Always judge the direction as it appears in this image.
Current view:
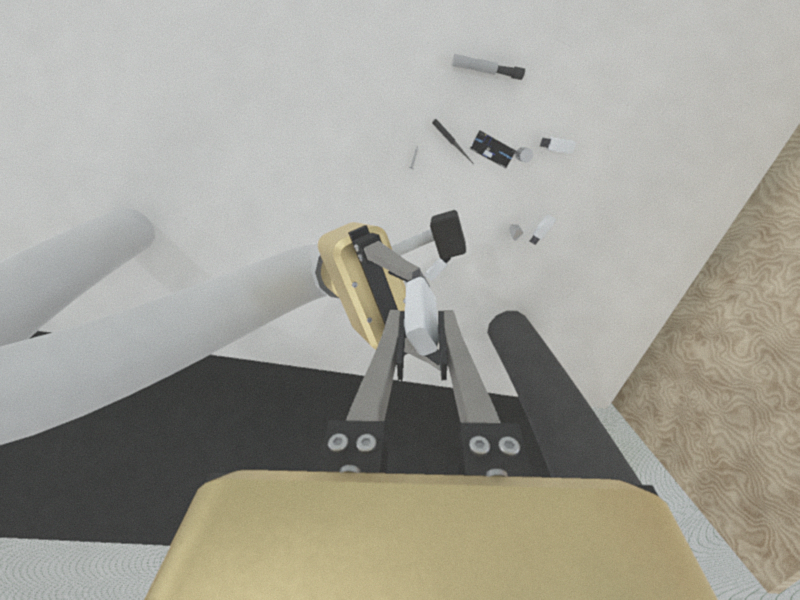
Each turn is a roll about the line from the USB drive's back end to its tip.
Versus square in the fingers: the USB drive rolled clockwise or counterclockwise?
counterclockwise
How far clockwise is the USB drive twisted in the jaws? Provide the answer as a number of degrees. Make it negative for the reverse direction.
-27
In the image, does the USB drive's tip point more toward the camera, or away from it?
away
